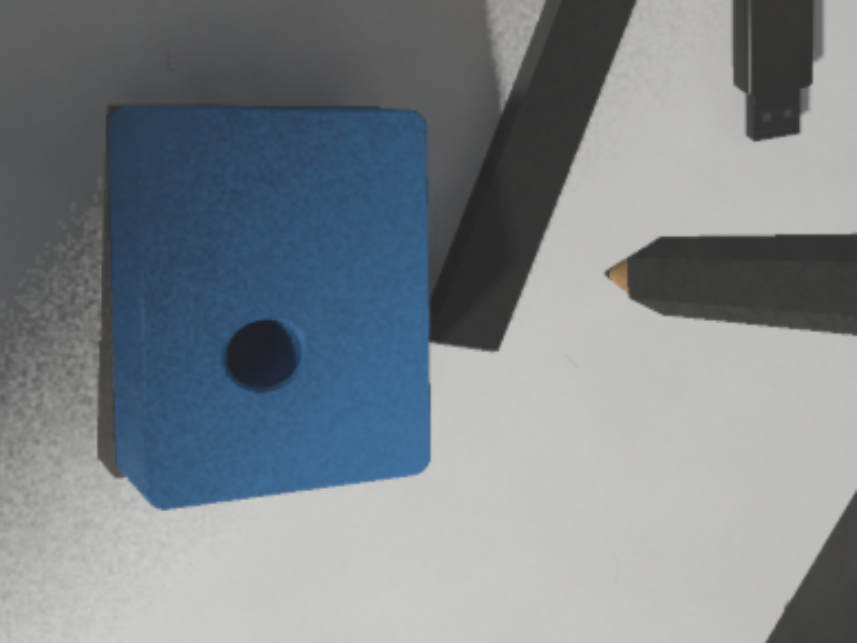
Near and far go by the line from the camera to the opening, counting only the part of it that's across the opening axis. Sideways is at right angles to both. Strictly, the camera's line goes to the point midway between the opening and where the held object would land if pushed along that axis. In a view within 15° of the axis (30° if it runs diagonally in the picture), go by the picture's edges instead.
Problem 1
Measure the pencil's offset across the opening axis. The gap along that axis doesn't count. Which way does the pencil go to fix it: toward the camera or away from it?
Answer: Toward the camera, 13.3 mm.

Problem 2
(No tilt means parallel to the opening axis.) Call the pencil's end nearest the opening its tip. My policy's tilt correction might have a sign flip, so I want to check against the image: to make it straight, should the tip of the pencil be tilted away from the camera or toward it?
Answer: The tip should be tilted toward the camera.

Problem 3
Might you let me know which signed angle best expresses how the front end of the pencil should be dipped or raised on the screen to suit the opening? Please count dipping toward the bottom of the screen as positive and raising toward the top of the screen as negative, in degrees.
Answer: -2.3°

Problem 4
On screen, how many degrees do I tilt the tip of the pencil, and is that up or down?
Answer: 2.3°, up

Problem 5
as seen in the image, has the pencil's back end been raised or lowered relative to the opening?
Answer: it's been raised.

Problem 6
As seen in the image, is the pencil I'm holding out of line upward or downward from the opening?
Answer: upward
